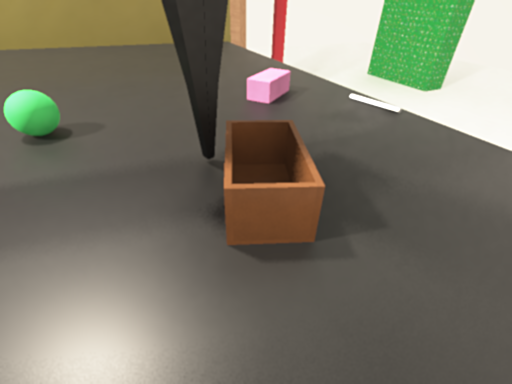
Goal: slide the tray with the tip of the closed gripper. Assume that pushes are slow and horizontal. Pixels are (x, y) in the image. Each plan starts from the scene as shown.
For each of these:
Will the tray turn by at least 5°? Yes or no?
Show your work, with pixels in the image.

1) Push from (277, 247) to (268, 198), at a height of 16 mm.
Center of mass: (264, 178)
The line of the push goes through the center of mass.
That leaves almost no lever to turn it.
Answer: No

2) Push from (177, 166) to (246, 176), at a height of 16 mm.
Center of mass: (264, 178)
The line of the push goes through the center of mass.
That leaves almost no lever to turn it.
Answer: No
